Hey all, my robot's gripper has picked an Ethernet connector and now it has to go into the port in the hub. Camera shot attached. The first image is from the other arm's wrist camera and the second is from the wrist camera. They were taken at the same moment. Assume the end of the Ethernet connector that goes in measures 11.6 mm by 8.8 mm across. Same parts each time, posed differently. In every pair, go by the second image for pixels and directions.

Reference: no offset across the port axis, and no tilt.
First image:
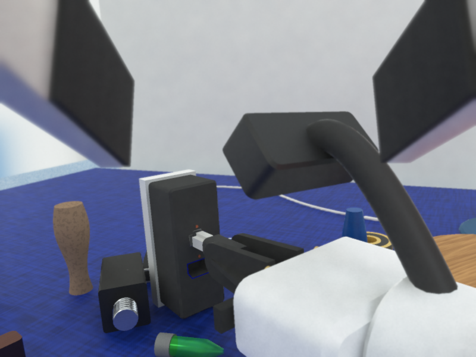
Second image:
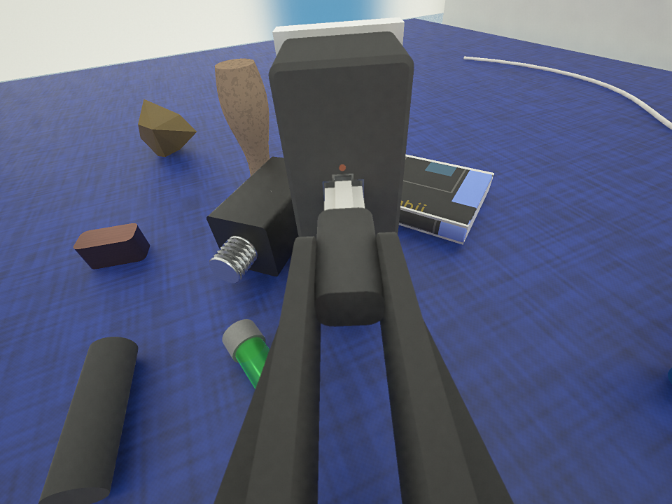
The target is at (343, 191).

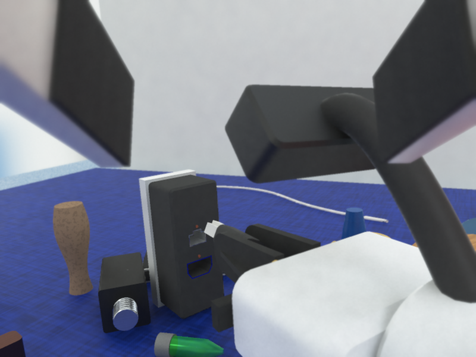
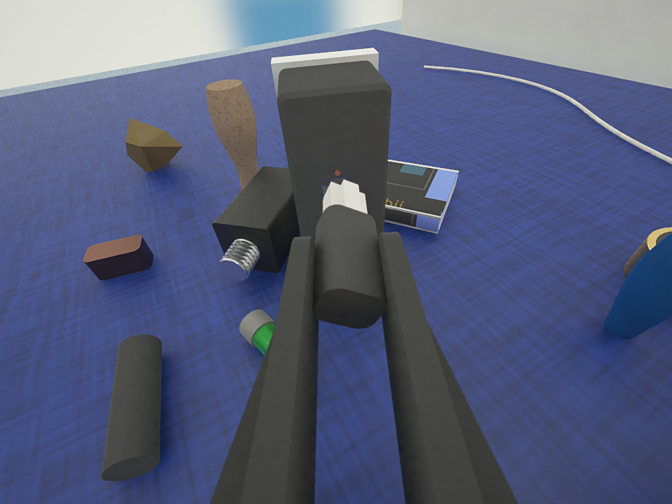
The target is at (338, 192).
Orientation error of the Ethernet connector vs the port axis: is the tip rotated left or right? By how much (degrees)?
Right, 6°
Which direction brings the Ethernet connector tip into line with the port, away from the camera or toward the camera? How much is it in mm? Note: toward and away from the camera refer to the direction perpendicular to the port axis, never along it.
Away, 12 mm

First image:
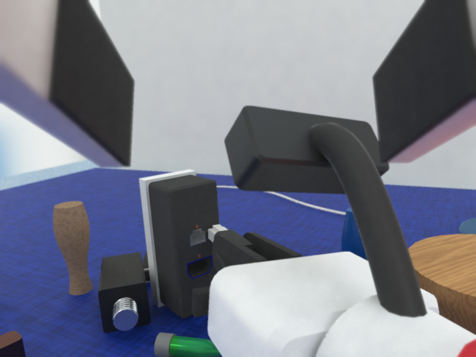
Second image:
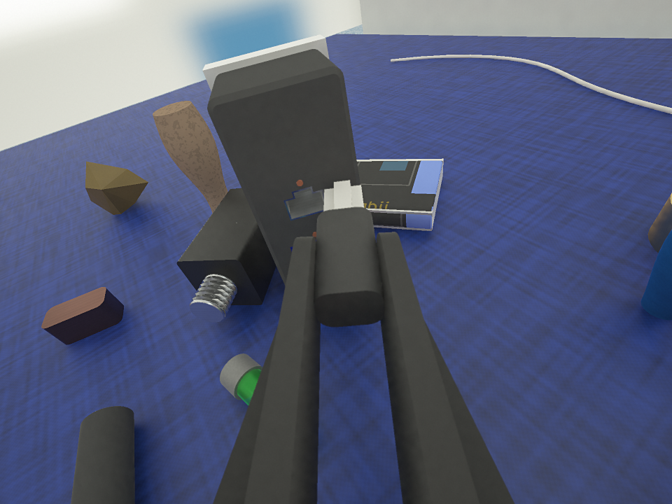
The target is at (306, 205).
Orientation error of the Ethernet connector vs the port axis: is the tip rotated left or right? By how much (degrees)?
Right, 13°
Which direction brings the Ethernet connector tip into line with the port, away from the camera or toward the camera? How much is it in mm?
Away, 1 mm

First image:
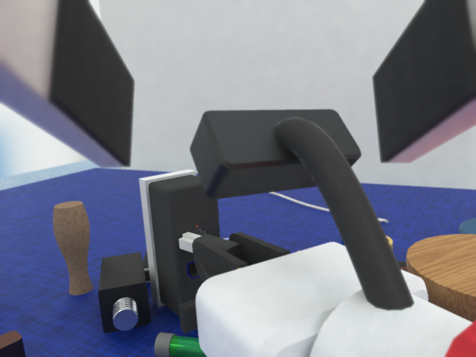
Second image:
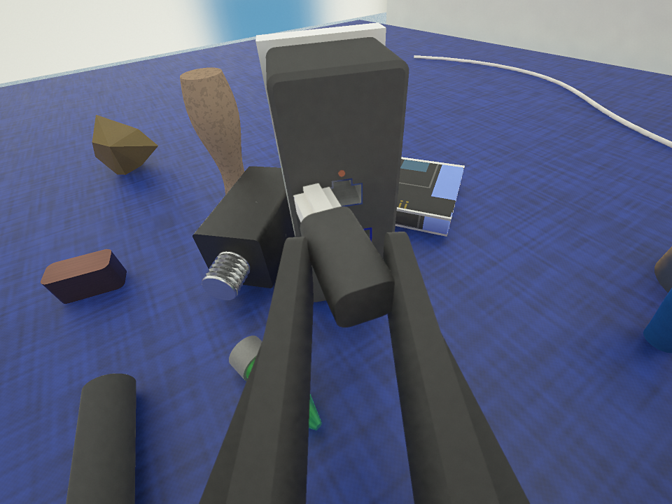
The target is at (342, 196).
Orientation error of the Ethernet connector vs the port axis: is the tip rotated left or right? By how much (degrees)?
Left, 9°
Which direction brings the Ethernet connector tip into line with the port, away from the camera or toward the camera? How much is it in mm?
Away, 3 mm

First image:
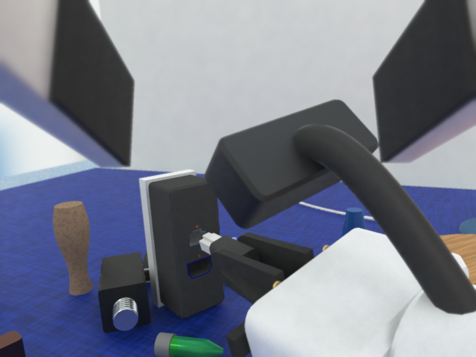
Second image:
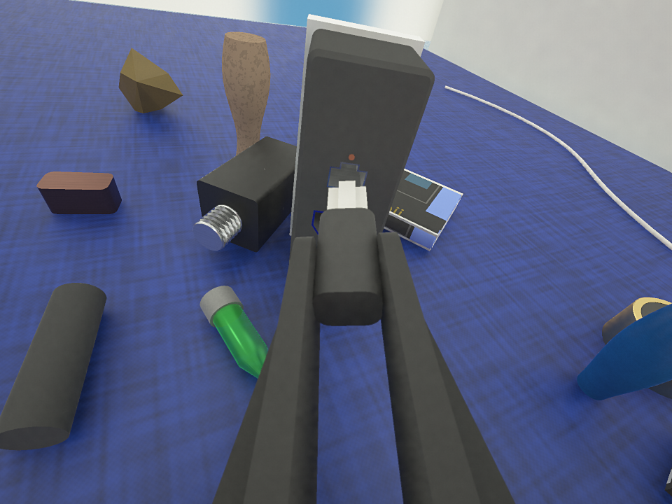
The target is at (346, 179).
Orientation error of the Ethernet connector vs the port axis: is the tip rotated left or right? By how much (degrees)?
Right, 2°
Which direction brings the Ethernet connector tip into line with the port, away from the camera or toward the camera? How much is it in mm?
Away, 2 mm

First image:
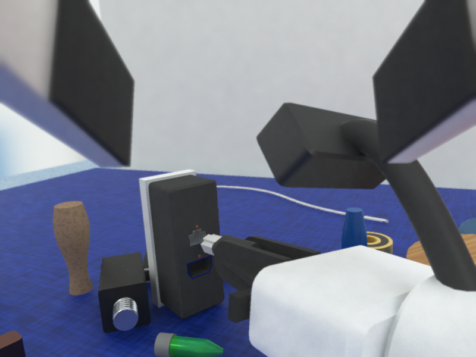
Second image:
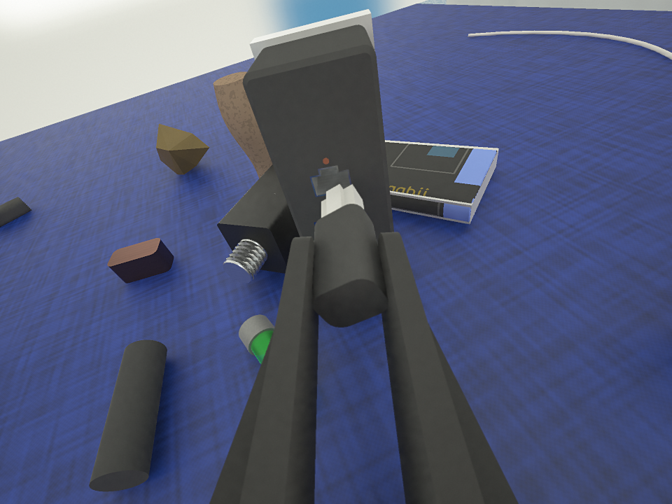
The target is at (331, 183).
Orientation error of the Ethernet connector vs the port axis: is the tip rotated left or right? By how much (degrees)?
Left, 1°
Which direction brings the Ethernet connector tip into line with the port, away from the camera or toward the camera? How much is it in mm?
Toward, 1 mm
